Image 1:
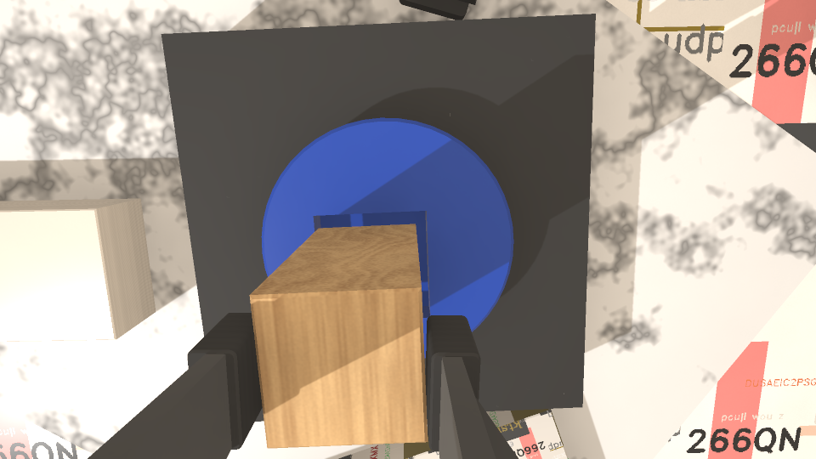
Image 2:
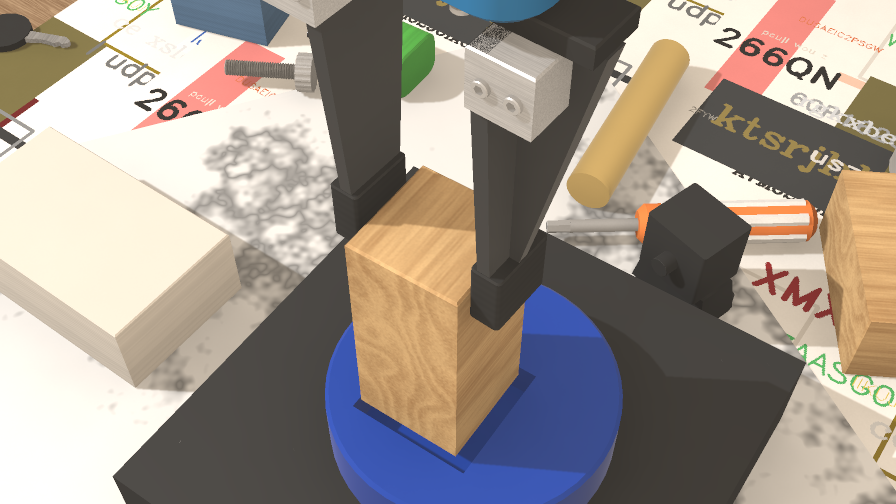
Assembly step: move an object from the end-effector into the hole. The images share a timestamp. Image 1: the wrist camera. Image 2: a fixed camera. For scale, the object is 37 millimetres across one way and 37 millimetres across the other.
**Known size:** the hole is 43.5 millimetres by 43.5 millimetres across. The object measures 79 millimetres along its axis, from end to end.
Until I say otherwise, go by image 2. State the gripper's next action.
It's lined up and straight, so push it straight in.
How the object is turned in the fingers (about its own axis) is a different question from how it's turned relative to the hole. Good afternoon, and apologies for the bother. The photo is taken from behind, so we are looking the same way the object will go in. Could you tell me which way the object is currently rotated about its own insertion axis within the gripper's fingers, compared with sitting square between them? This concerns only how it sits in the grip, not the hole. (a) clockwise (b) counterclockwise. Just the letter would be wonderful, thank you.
b
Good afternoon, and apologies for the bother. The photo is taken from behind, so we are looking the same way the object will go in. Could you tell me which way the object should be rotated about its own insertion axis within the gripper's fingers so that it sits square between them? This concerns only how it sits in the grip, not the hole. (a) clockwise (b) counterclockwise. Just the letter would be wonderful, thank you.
a
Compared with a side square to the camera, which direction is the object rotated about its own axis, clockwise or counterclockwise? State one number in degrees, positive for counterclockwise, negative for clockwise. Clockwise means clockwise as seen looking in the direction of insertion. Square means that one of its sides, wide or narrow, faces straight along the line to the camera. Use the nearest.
-35
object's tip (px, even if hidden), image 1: [370, 272]
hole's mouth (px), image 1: [373, 267]
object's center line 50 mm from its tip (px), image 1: [355, 322]
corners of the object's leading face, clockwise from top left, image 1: [320, 229], [413, 225], [417, 313], [328, 317]
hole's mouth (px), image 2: [445, 391]
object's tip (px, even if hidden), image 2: [440, 388]
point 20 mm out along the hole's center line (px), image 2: [445, 357]
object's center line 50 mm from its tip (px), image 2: [439, 295]
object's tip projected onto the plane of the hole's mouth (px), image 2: [440, 391]
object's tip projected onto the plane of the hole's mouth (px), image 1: [370, 270]
